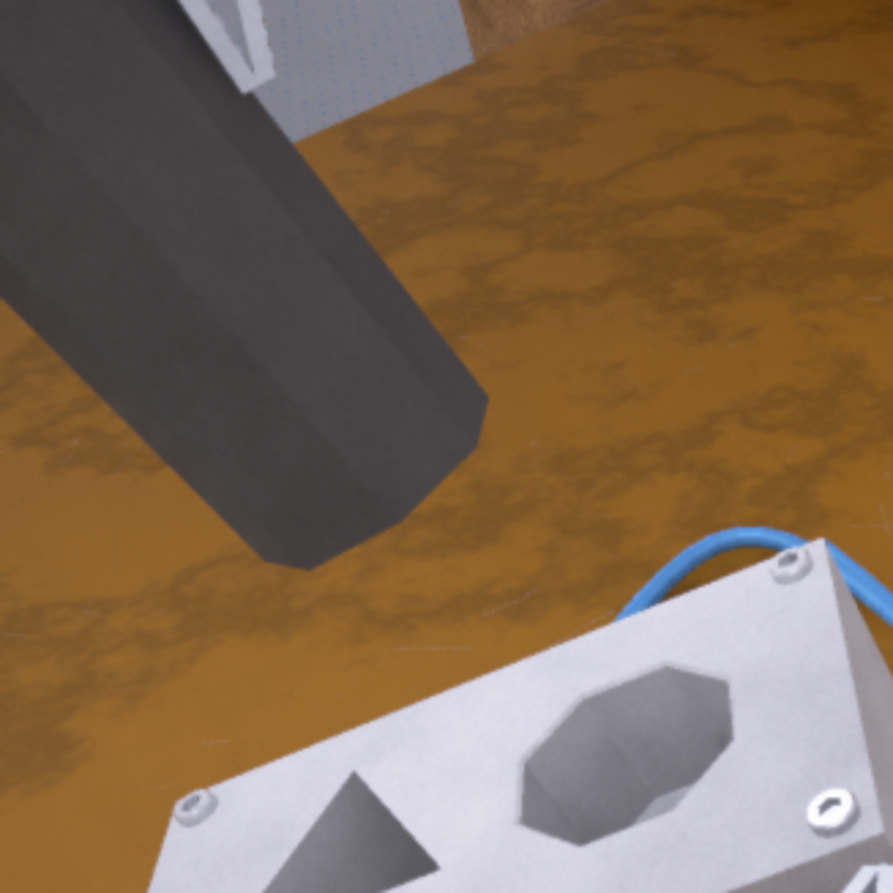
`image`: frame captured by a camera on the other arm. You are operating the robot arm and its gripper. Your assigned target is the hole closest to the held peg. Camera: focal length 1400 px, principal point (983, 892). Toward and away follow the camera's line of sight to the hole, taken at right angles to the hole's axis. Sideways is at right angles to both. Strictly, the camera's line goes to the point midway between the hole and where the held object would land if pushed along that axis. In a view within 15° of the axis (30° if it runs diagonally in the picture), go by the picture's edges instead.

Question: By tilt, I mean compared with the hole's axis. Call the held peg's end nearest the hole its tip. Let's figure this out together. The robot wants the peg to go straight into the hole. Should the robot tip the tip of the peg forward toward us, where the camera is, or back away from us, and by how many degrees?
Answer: Back away from us, 4 degrees.
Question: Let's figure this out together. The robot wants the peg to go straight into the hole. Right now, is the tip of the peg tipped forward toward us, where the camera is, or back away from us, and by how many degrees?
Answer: Forward toward us, 4 degrees.
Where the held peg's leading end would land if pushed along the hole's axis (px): (579, 747)
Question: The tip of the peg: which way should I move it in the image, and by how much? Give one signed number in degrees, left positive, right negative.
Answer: 5°
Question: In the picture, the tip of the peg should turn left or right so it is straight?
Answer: left
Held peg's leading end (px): (378, 479)
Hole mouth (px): (623, 748)
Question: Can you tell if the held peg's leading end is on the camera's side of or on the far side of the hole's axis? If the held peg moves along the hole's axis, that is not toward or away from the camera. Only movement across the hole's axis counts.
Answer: Far side
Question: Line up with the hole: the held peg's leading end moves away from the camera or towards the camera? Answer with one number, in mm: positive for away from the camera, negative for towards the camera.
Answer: -6.4
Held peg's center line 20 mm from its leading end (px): (247, 330)
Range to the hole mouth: 20.2 cm
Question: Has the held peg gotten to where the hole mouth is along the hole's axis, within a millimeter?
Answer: No
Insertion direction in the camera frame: [0.31, 0.62, 0.72]
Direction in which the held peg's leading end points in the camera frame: [0.41, 0.60, 0.68]
